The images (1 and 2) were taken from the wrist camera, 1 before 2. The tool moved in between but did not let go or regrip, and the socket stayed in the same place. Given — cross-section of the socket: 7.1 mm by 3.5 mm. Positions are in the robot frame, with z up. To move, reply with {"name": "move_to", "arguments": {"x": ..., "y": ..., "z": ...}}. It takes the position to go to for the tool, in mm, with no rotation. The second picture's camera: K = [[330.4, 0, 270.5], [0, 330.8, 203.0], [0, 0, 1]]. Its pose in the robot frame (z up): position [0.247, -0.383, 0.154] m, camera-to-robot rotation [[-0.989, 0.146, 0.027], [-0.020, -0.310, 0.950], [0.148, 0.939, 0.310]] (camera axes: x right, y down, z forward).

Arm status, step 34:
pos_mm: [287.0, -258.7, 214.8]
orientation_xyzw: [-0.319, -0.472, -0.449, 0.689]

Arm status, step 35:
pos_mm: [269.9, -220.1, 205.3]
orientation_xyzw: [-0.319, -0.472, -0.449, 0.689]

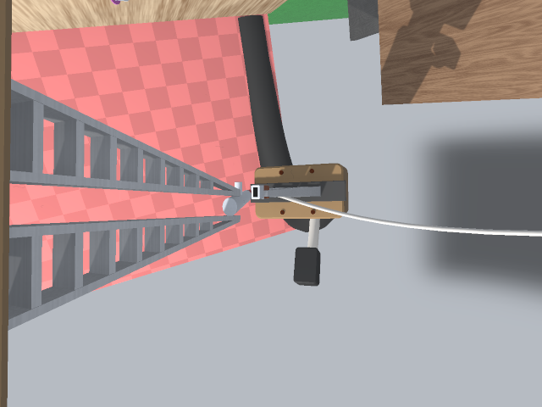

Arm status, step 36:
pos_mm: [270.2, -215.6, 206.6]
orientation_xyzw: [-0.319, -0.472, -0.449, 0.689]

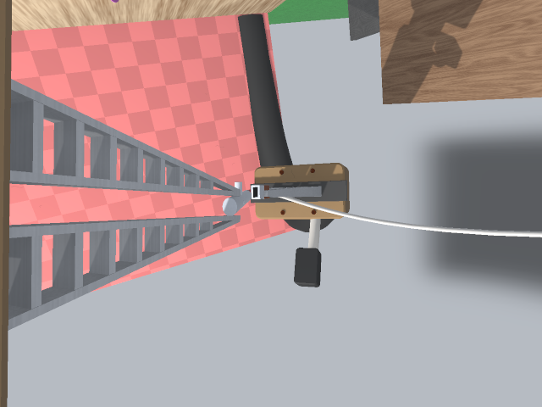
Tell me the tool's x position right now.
270.2

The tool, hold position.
{"name": "move_to", "arguments": {"x": 270.2, "y": -215.6, "z": 206.6}}

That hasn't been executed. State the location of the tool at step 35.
[269.9, -220.1, 205.3]
